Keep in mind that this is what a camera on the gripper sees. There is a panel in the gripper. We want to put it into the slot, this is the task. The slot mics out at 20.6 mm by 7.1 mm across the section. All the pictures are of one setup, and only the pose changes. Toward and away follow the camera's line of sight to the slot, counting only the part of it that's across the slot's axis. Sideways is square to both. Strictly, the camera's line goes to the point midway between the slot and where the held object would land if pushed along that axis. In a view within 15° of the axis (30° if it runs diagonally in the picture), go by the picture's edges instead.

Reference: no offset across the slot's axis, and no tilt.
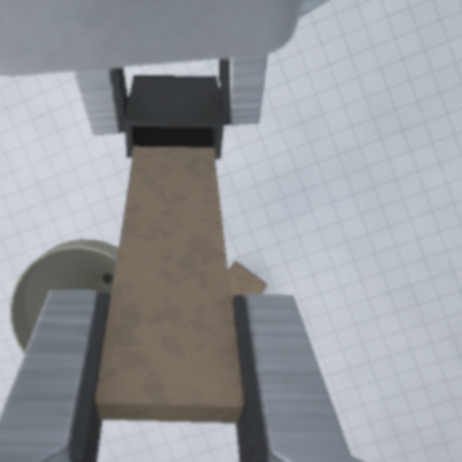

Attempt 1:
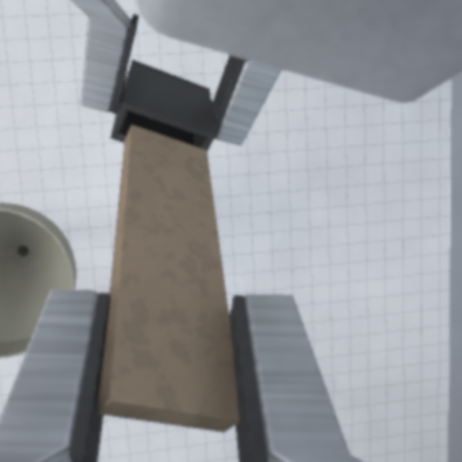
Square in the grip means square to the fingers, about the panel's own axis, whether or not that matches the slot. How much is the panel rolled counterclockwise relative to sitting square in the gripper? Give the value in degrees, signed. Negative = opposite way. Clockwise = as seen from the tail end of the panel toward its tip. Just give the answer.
-23.3
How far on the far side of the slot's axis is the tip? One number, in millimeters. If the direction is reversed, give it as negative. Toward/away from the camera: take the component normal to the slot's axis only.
-2
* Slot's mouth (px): (162, 137)
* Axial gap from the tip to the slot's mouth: 8 mm

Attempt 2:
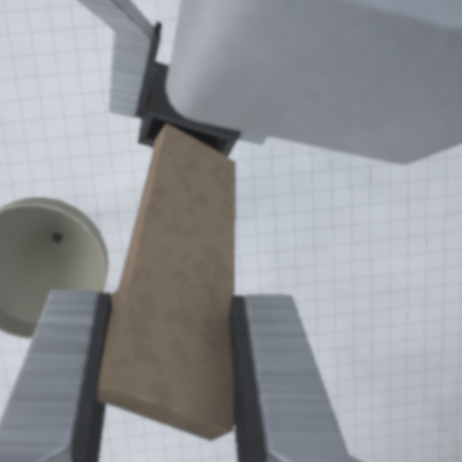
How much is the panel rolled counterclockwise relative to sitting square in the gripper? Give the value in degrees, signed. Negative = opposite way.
-29.2
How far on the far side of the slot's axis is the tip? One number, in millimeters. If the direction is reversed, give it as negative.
-6
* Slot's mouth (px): (187, 141)
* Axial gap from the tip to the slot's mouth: 12 mm

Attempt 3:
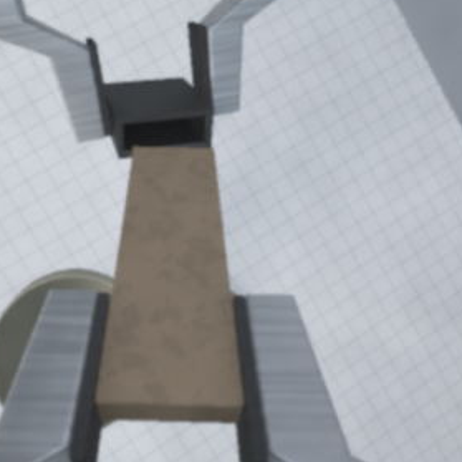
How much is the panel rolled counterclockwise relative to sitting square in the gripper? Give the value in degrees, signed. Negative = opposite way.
0.0
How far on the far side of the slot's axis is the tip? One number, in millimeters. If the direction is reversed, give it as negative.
+2
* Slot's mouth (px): (166, 134)
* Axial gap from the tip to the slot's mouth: 7 mm

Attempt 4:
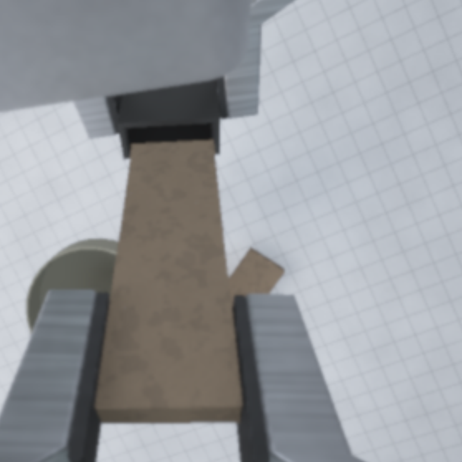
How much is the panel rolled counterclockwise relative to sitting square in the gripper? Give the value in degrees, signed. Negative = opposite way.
+4.6
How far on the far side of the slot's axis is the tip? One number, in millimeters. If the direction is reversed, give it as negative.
0
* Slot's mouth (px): (169, 139)
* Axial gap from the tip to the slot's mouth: 5 mm

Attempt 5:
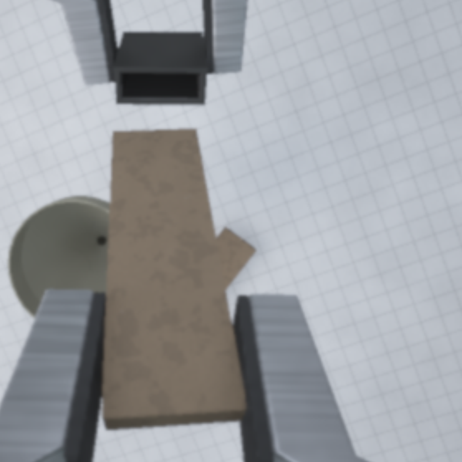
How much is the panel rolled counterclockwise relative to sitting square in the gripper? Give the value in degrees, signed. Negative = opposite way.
-0.3
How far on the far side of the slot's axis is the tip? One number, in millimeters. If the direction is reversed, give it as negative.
+2
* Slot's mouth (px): (160, 86)
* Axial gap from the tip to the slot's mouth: 22 mm

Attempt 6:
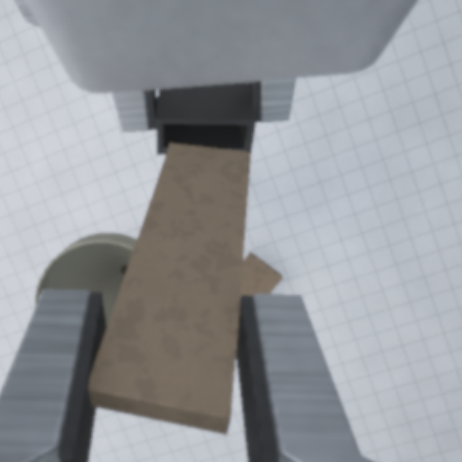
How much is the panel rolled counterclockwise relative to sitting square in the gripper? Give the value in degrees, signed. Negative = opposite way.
-0.1
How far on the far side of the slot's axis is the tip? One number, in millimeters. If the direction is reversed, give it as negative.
0
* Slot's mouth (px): (204, 138)
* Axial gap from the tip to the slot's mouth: 9 mm

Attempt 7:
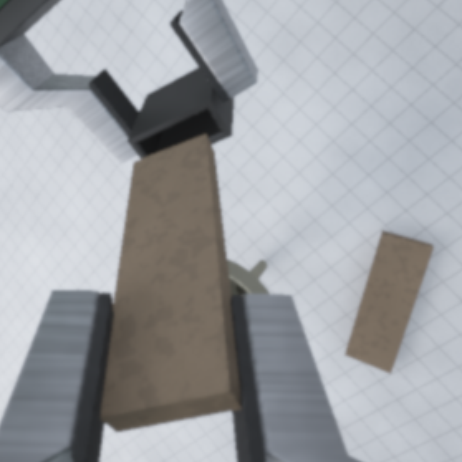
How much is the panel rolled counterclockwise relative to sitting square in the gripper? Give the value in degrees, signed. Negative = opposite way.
+25.9
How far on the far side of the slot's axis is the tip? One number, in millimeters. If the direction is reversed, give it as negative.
0
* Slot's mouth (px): (178, 138)
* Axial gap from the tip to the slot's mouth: 7 mm
